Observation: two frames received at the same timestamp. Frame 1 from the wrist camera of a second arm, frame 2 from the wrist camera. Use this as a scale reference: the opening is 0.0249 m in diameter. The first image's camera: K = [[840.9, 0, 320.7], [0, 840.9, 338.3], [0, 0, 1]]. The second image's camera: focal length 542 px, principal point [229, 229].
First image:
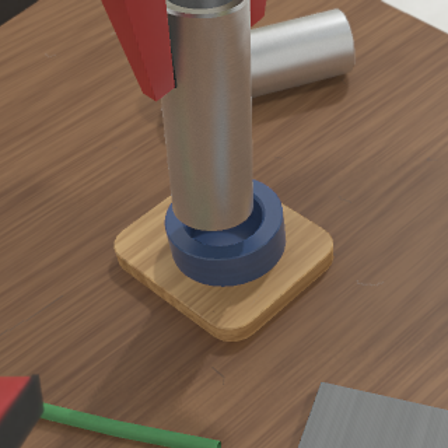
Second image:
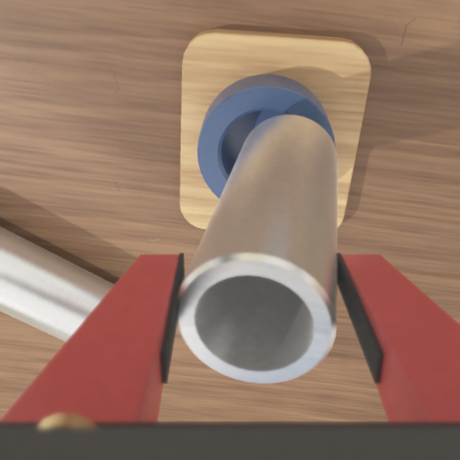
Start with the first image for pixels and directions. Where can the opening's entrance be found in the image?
[223, 215]

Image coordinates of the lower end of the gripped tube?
[213, 204]

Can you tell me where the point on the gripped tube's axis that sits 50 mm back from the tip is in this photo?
[203, 53]

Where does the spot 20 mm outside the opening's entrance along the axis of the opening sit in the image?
[214, 167]

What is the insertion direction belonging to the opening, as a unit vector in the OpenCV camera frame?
[0.04, 0.60, 0.80]

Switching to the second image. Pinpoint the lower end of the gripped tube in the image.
[288, 161]

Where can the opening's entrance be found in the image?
[265, 155]

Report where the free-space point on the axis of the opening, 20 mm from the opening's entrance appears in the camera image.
[267, 185]

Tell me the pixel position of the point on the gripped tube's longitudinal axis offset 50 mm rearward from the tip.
[265, 266]

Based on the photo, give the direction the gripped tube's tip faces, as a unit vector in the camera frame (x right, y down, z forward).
[0.17, -0.48, 0.86]

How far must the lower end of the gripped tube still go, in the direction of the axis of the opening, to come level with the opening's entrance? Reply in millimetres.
10.5 mm

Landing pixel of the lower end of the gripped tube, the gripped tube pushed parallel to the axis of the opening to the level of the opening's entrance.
[286, 146]

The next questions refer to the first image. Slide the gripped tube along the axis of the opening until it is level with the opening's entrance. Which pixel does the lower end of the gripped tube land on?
[217, 228]

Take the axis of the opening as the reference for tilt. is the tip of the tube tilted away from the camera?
no

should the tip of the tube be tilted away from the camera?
yes

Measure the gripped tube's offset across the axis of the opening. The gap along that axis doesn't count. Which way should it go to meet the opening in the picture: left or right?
Right

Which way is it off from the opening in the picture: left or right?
Left

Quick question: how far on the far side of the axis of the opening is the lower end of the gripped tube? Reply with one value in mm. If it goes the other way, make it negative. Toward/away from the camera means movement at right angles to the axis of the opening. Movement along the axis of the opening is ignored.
-5.5

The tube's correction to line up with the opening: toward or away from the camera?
Away

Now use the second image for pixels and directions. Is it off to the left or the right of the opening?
right

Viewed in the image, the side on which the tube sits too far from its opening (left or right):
Right
